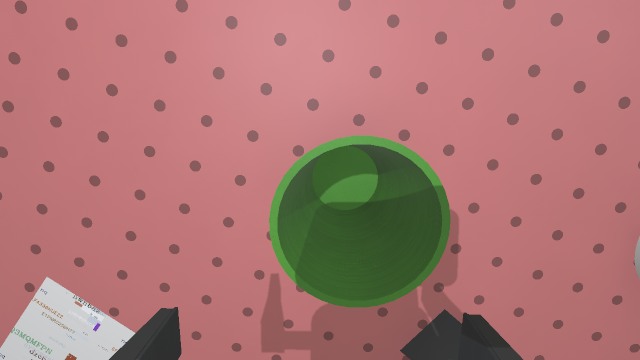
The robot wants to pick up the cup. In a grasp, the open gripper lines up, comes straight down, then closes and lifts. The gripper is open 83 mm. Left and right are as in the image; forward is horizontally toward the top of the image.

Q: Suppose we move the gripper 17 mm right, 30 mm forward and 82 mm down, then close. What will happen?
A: It's held firmly, and lifts cleanly.

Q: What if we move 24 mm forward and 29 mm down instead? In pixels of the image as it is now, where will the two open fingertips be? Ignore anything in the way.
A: (207, 221) and (434, 225)

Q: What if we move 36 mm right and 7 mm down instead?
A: (303, 317) and (567, 322)

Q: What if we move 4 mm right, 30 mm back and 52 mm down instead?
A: (241, 315) and (419, 319)

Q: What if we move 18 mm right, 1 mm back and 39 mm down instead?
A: (263, 271) and (466, 275)

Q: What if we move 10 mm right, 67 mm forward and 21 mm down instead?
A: (220, 99) and (483, 103)
